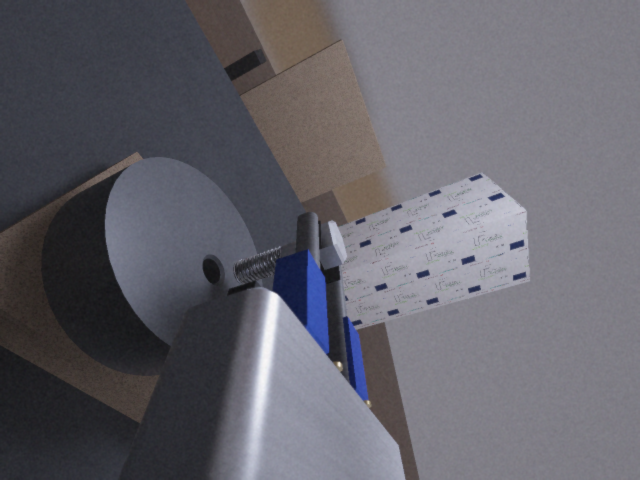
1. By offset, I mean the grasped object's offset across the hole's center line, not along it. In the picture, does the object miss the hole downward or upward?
It misses downward in the picture.

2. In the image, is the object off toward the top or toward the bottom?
Bottom

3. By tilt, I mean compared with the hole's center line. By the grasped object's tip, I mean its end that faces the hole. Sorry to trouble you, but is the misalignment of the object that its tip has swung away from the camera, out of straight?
No

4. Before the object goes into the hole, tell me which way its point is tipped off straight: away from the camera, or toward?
Toward

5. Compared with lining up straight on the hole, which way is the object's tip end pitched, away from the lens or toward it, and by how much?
Toward the lens, 2°

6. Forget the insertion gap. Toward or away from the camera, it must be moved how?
Toward the camera

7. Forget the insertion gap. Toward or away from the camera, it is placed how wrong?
Too far away from the camera

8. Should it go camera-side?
Yes.

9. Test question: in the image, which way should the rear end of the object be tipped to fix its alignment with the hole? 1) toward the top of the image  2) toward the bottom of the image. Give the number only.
1

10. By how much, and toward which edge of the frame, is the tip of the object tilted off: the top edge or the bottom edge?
2° toward the top edge
